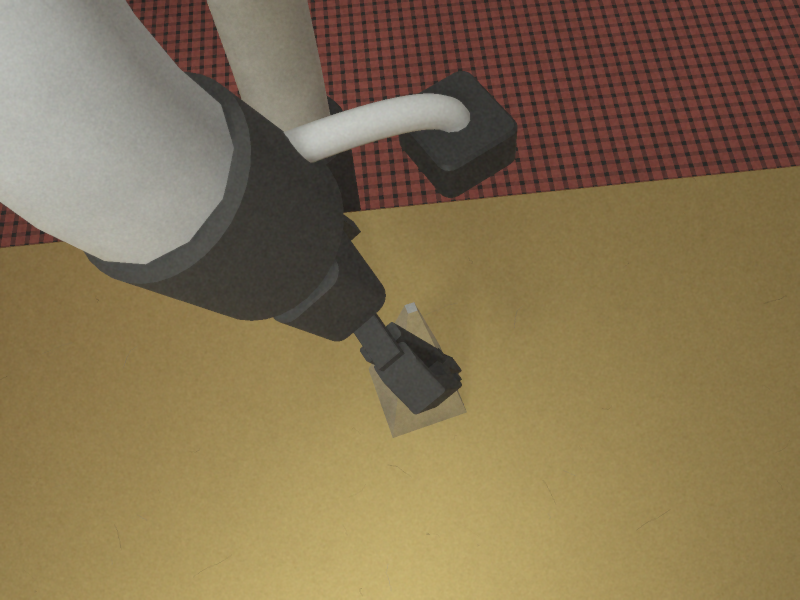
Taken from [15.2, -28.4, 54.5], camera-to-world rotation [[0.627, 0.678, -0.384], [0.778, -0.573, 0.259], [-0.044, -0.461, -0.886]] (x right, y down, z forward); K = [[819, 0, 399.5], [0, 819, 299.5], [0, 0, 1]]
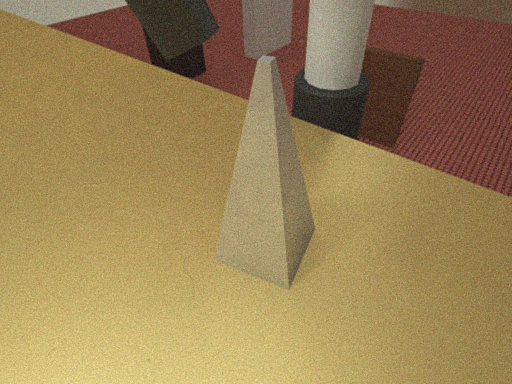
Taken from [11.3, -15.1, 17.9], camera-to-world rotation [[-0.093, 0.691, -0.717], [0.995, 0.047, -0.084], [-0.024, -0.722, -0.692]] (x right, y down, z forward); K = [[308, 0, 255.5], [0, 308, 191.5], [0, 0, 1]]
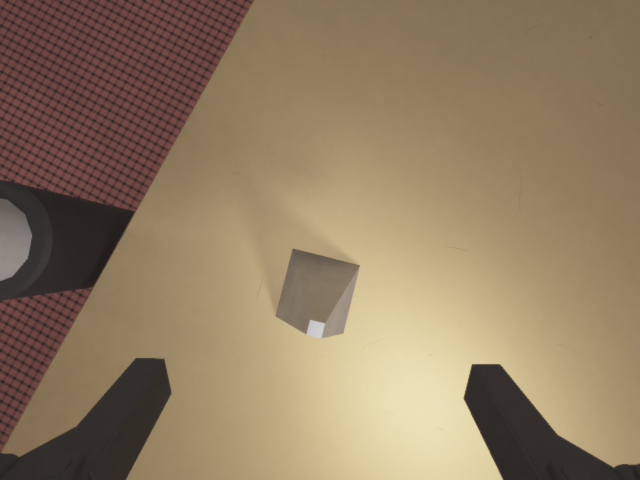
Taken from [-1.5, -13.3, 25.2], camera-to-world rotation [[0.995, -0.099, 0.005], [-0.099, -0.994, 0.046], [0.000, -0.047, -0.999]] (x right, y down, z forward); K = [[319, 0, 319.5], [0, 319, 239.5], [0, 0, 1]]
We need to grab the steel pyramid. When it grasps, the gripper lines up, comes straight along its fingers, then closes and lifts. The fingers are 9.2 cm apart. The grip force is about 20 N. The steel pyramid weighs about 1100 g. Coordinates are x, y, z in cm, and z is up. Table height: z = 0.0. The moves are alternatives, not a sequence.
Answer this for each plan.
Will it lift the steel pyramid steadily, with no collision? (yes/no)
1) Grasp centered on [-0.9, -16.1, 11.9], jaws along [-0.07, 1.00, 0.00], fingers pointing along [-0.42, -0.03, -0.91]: no
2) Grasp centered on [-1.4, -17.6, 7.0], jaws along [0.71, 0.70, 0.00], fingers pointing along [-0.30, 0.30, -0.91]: no
